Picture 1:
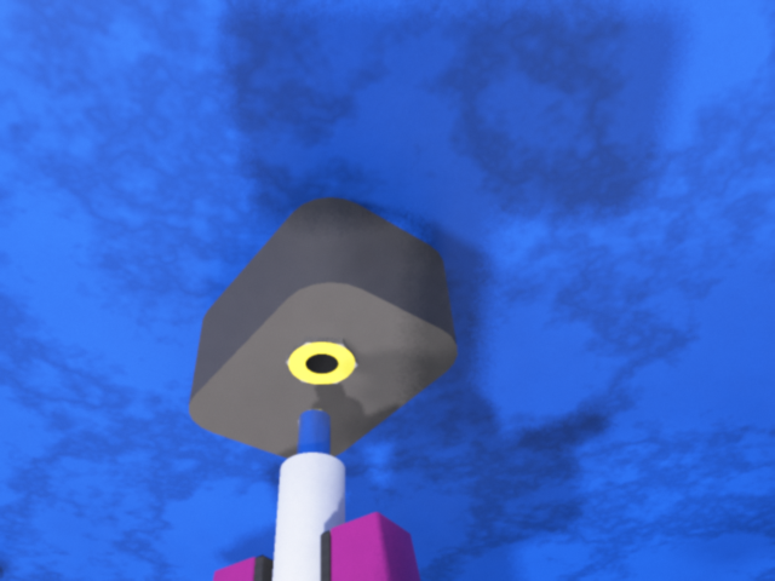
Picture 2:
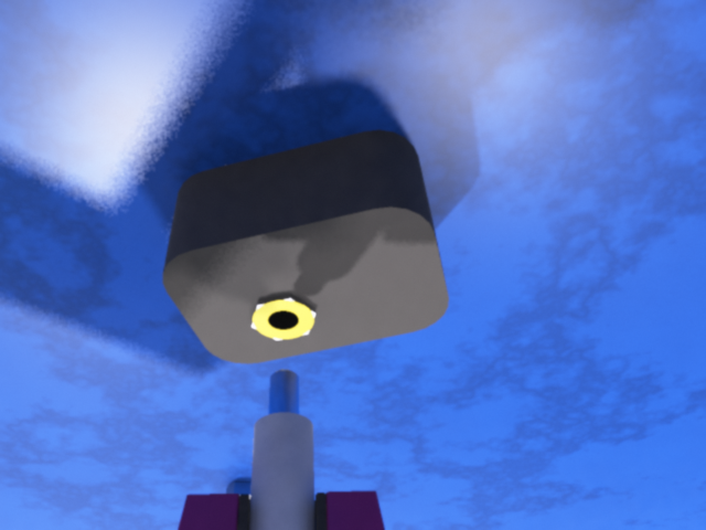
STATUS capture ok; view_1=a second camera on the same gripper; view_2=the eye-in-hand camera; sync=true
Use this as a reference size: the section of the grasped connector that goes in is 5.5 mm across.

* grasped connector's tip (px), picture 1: (315, 415)
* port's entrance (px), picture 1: (321, 363)
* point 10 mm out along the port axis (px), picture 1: (321, 408)
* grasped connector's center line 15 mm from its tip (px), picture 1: (312, 492)
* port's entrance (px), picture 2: (283, 320)
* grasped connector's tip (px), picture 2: (284, 374)
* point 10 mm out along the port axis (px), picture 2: (282, 361)
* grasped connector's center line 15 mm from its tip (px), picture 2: (283, 448)
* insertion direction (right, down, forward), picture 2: [-0.06, -0.72, 0.69]
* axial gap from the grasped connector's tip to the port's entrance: 12.1 mm
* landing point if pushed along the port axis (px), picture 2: (285, 324)
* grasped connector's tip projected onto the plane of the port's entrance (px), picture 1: (315, 360)
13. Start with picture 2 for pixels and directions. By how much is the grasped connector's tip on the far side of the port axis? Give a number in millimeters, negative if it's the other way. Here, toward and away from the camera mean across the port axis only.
1.4
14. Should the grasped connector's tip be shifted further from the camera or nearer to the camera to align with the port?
nearer
